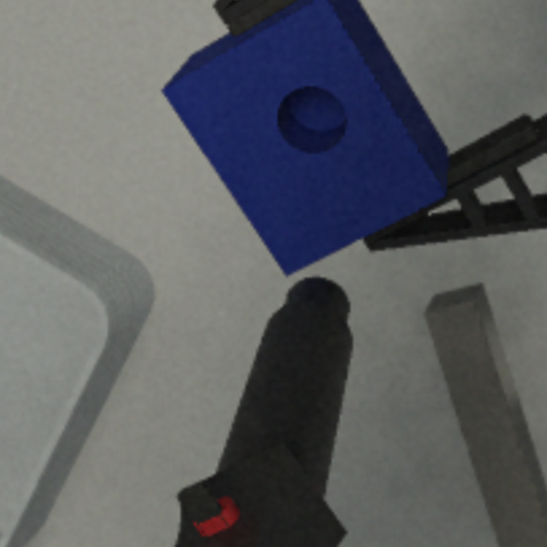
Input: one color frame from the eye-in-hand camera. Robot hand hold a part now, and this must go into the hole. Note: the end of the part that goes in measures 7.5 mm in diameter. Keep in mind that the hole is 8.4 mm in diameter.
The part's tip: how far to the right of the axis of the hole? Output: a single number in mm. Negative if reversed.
7.2
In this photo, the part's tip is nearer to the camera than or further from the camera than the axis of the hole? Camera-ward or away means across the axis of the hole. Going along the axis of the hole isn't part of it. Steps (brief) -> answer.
Leading end at (317, 304), hole at (311, 120)
Gap along the axis ≈ 12.5 mm
Pushed straight in, it lands at (330, 256)
Its miss has a component of 124.0 px further from the camera
Scale that way ≈ 7.58 px/mm
Offset = 124.0 / 7.58 = 16.4 mm
=> further
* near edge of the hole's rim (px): (321, 88)
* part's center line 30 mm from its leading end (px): (275, 464)
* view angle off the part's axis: 29°
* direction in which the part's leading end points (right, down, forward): [0.09, -0.38, 0.92]
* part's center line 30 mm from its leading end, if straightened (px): (275, 464)
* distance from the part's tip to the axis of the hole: 17.9 mm
